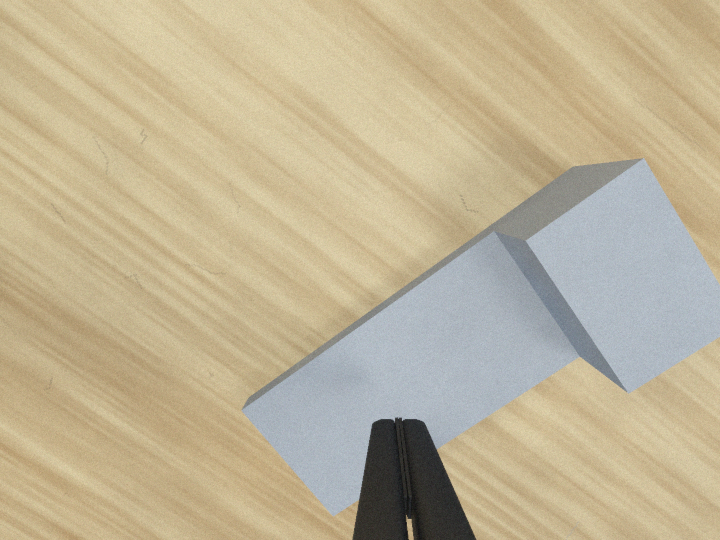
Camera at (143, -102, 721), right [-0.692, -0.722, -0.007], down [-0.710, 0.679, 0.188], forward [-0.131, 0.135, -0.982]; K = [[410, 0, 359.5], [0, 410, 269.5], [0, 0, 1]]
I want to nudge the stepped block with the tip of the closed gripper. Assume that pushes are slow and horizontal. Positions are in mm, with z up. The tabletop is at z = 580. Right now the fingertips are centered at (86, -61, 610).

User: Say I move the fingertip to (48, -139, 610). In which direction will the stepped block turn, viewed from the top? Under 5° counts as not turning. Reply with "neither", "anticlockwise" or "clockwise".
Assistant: anticlockwise
